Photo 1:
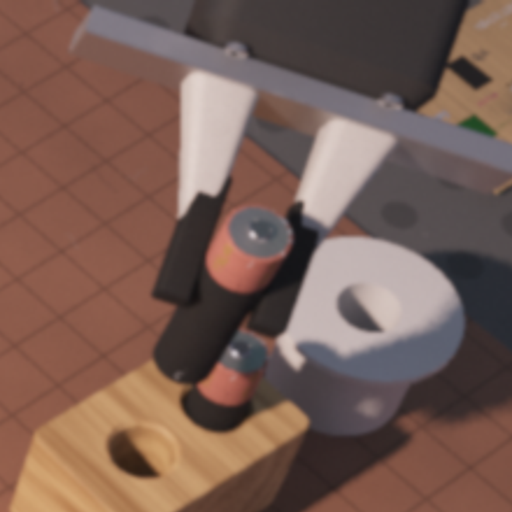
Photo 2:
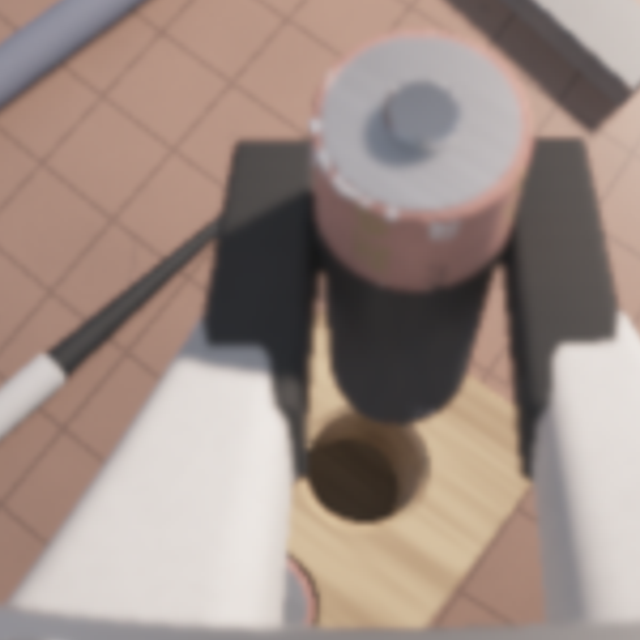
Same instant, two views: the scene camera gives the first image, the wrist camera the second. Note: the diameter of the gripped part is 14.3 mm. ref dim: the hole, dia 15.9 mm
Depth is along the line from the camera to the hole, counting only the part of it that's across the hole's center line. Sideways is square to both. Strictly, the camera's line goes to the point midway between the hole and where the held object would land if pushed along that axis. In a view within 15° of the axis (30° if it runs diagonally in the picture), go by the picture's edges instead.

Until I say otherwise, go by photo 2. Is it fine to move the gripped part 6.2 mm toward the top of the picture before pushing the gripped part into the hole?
No. That move goes the wrong way. Swing the gripped part's upper end 5° right and 6° toward the bottom of the picture, pivoting on its lower end. Move the gripped part 6.2 mm toward the bottom of the picture. Then push it straight in.
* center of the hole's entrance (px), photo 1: [143, 449]
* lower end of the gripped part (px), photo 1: [183, 359]
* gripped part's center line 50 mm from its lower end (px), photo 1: [258, 232]
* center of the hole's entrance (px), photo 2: [364, 466]
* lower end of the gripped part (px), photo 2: [398, 359]
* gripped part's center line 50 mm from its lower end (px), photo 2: [421, 118]
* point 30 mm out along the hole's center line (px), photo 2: [388, 435]
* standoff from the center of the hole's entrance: 41.9 mm
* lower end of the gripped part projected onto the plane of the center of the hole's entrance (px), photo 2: [362, 422]
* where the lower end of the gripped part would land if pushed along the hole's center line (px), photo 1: [139, 469]
